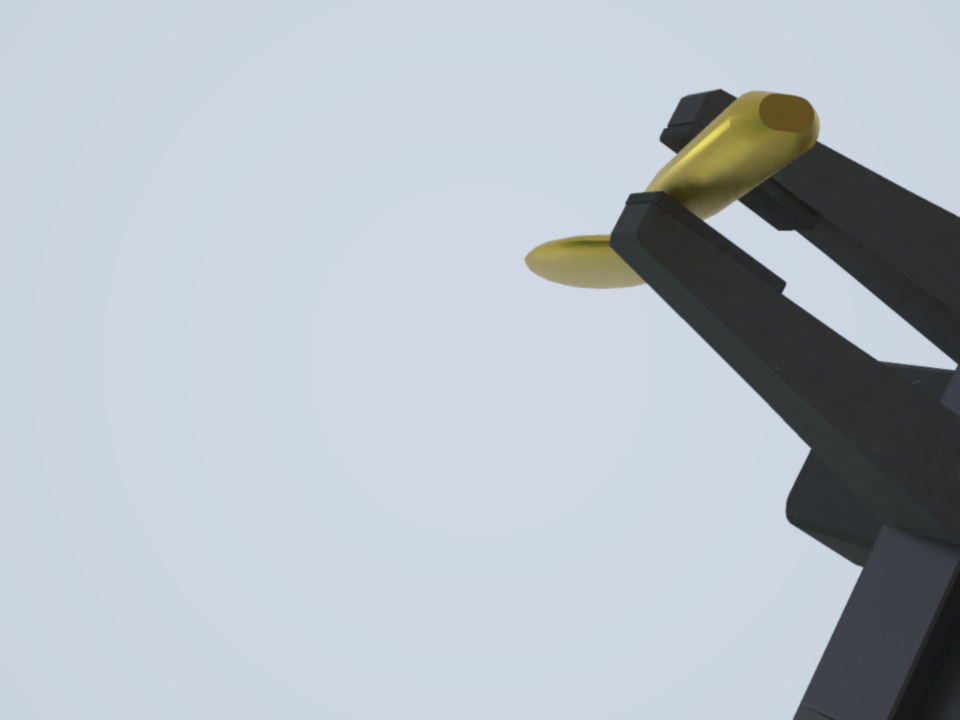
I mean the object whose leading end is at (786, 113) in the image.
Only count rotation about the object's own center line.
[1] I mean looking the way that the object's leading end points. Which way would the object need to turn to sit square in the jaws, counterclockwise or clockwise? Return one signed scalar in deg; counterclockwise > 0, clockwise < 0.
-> +22

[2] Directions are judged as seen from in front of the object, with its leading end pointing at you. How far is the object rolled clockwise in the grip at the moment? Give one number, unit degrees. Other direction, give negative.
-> -22

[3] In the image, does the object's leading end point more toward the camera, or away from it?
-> Toward

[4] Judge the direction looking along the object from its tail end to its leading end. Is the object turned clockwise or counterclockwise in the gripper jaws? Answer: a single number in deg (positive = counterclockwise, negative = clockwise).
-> -22
